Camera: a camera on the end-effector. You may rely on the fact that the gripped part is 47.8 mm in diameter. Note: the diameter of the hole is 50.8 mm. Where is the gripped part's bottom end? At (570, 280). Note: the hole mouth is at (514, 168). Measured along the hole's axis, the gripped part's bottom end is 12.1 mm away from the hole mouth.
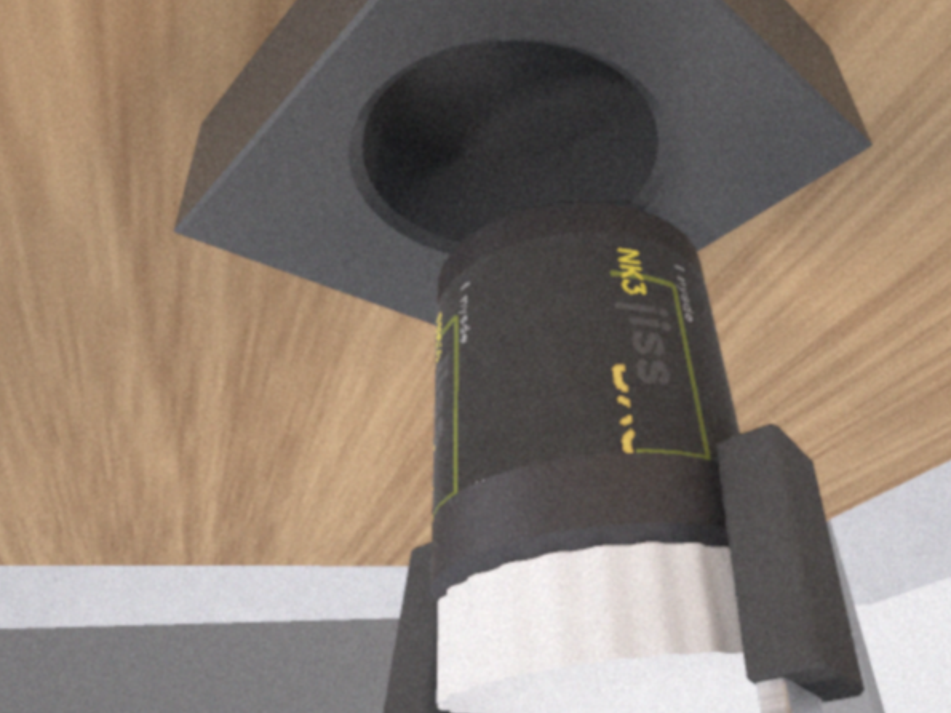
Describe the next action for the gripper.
Shift the gripped part 8.0 mm left and 17.8 mm to the near side. Then guide it straight in.
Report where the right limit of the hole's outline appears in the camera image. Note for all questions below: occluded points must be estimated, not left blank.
(659, 156)
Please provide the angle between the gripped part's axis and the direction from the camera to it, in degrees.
55
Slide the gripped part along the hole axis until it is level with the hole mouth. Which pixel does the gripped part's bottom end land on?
(564, 228)
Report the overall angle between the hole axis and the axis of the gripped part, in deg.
1
